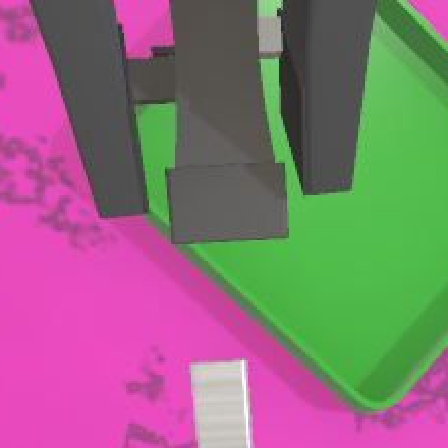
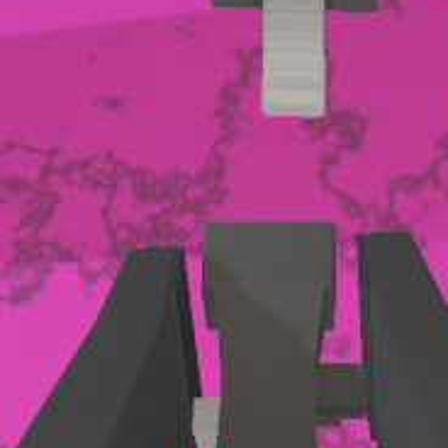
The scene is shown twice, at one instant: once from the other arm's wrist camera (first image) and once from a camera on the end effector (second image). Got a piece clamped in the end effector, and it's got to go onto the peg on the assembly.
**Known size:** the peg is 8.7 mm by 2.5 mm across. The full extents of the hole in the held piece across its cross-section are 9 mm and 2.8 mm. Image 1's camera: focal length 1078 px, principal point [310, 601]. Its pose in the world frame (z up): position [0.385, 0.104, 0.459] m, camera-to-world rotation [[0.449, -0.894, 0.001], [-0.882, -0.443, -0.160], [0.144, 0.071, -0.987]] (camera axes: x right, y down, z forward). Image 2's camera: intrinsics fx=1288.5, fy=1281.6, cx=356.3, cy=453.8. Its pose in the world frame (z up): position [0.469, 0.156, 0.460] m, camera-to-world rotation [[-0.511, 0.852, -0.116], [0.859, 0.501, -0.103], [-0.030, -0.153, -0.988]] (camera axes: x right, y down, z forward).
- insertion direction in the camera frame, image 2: [-0.02, -0.92, 0.40]
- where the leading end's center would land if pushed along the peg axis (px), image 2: [271, 141]
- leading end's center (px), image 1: [230, 241]
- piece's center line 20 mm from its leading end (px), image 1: [219, 99]
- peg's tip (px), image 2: [293, 110]
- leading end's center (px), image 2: [270, 243]
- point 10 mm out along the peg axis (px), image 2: [293, 170]
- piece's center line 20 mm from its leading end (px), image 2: [269, 372]
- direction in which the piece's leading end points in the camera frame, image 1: [0.05, 0.94, 0.33]
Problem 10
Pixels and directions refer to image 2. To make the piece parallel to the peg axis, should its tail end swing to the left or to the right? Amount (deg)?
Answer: 0.0°
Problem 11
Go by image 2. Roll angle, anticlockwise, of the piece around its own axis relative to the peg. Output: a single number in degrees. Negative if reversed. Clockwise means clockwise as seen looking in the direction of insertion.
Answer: 1.8
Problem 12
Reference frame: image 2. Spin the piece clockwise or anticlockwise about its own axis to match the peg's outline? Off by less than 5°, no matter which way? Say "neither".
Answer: neither
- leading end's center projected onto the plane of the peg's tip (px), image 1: [238, 355]
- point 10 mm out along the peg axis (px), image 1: [213, 294]
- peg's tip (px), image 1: [218, 361]
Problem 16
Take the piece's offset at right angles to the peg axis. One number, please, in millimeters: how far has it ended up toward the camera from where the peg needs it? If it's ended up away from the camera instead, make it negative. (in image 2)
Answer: -6.9 mm
